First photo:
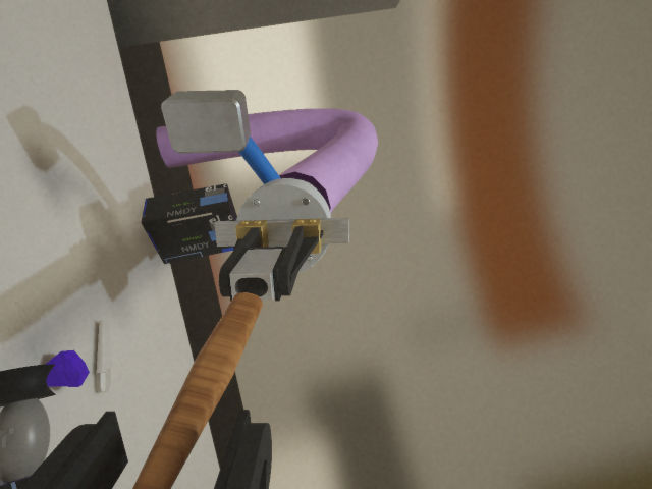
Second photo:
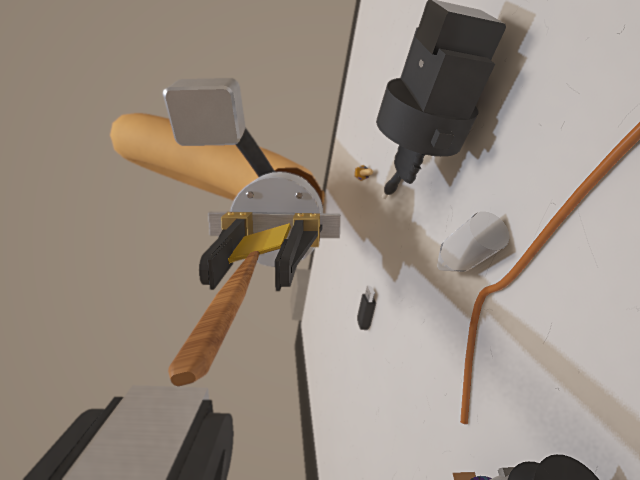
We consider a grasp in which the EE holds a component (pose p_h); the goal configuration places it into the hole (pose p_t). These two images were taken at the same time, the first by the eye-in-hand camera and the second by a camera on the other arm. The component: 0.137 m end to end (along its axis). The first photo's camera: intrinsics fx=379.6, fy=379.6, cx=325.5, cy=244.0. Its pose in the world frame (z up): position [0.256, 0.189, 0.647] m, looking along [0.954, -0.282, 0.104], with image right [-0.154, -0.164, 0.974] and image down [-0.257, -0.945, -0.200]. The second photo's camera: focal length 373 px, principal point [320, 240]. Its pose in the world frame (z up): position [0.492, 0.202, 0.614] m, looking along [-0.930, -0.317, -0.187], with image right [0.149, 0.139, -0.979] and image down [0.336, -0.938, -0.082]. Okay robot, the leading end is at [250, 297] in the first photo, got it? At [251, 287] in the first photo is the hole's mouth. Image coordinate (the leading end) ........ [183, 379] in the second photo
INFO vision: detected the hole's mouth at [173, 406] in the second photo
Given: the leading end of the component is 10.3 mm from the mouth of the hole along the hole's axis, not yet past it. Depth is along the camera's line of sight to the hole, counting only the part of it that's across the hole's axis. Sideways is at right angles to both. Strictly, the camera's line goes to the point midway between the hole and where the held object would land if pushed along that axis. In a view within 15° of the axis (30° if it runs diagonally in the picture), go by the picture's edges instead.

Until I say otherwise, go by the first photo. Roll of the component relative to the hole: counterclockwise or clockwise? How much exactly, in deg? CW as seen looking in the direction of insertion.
Clockwise, 18 degrees
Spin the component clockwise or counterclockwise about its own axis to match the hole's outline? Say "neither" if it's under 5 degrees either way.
Counterclockwise
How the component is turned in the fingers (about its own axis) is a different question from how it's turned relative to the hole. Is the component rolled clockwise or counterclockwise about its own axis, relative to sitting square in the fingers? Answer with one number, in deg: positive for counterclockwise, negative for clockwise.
-18
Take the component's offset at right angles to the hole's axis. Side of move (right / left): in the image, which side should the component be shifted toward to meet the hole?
Left
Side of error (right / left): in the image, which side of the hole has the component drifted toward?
Right
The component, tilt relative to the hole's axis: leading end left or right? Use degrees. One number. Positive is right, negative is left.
0
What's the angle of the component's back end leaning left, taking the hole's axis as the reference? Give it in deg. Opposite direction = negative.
0
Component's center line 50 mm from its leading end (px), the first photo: [212, 371]
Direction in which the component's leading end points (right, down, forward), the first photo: [0.03, -0.29, 0.96]
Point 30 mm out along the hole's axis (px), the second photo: [211, 337]
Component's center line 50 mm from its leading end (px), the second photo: [231, 295]
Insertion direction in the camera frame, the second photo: [-0.03, 0.32, -0.95]
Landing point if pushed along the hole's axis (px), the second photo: [166, 407]
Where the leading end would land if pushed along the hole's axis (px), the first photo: [255, 287]
